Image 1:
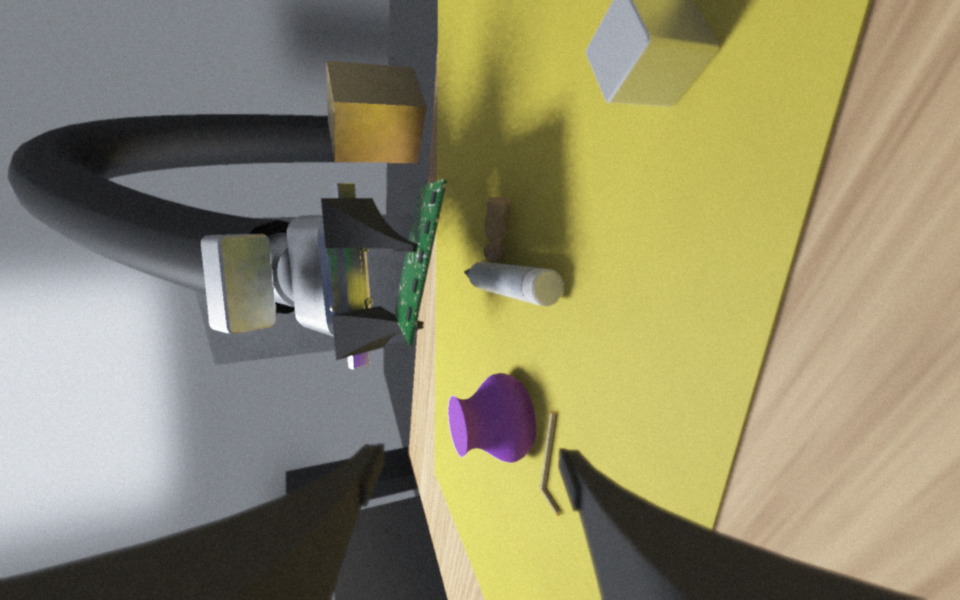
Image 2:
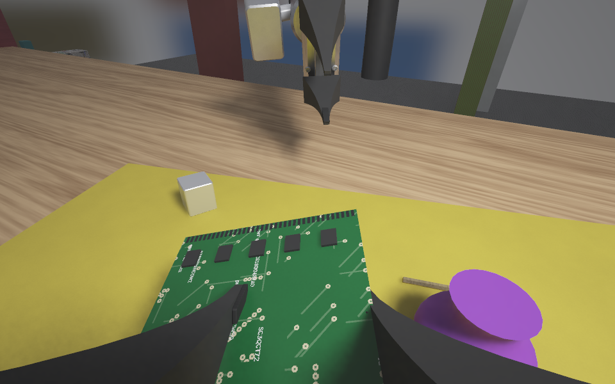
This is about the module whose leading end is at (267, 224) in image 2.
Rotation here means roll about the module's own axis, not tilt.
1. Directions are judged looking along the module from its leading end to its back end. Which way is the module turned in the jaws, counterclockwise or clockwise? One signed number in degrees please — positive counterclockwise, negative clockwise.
-15

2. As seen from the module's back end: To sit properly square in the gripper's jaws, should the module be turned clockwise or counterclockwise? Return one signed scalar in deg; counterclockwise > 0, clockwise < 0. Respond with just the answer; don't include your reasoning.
-15

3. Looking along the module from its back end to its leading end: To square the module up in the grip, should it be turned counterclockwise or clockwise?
clockwise

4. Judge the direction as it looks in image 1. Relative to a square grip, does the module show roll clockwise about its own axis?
yes
